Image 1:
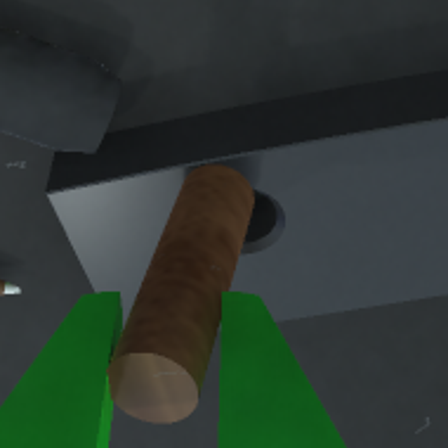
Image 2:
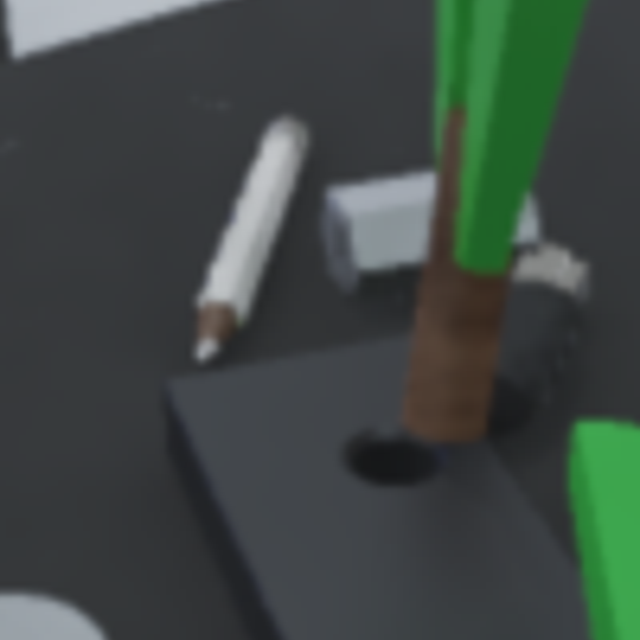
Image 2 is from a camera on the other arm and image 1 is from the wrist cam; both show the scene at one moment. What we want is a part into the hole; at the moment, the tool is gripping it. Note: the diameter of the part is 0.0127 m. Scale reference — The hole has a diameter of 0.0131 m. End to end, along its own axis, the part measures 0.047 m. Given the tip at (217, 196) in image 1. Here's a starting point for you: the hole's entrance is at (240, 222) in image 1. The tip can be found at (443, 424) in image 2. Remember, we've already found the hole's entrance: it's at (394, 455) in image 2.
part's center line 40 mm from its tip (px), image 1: (163, 352)
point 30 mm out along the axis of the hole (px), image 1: (240, 352)
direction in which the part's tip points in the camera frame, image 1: [0.15, -0.62, 0.77]
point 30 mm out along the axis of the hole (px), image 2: (395, 278)
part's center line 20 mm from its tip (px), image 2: (462, 299)
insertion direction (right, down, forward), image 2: [0.02, 0.82, 0.58]
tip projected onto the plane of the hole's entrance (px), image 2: (442, 437)
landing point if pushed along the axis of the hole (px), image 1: (217, 188)
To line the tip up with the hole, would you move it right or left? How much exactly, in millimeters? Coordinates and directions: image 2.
left, 7.2 mm
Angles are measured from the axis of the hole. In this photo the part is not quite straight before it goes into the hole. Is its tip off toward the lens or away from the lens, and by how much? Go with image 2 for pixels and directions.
Toward the lens, 10.6°
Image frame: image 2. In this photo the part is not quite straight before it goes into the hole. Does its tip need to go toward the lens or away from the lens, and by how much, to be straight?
Away from the lens, 10.6°
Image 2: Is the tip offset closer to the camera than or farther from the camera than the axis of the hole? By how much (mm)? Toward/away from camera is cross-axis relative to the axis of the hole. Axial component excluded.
farther, 5.0 mm
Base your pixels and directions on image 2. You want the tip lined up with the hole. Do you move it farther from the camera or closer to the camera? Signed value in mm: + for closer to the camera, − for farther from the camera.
5.0
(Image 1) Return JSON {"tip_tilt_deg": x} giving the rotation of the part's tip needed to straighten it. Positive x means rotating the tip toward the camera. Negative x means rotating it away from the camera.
{"tip_tilt_deg": 8.2}
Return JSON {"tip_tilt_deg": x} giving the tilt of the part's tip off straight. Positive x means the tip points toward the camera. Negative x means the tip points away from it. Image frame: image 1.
{"tip_tilt_deg": -8.2}
